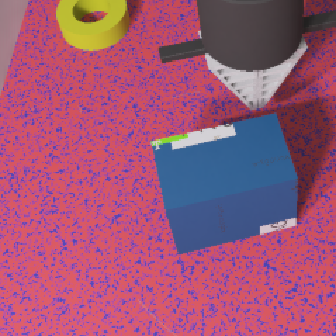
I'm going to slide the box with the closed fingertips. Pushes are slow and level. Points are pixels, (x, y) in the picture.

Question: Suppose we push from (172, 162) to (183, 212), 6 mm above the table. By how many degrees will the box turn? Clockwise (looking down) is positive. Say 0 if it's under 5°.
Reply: -14
